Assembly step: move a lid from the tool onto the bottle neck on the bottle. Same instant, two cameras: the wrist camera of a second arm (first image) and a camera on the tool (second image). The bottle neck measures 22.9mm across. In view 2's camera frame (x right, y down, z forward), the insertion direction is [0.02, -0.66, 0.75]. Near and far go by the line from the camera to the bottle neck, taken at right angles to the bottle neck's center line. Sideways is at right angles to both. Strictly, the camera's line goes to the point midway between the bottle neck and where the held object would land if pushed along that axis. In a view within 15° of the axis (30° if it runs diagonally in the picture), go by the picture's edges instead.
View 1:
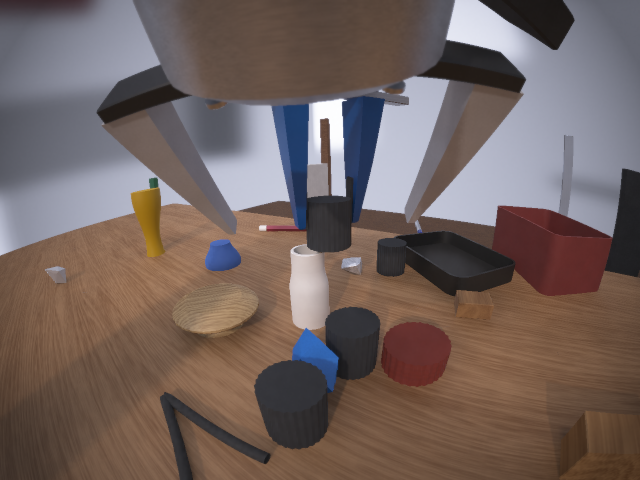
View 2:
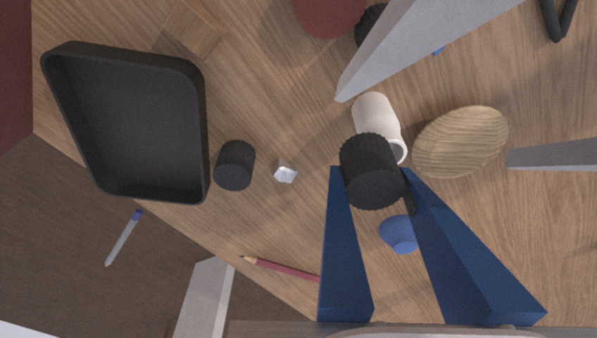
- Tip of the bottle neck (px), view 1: (307, 249)
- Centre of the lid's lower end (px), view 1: (329, 244)
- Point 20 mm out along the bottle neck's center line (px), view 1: (305, 220)
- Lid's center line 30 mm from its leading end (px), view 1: (328, 201)
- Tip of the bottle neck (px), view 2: (387, 155)
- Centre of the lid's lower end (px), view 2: (364, 153)
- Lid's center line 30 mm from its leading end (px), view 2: (374, 189)
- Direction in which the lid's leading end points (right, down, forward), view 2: [0.02, -0.66, 0.75]
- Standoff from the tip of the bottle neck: 2 mm
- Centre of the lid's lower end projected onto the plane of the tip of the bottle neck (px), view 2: (363, 151)
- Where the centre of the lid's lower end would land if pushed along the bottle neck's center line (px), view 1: (329, 247)

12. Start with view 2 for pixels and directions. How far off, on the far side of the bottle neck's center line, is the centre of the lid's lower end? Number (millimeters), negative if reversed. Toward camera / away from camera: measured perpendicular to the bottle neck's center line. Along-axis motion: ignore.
-9

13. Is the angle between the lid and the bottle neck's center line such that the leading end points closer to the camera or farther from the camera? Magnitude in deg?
0°

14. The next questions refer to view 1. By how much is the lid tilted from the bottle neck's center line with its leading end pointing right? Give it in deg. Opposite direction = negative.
0
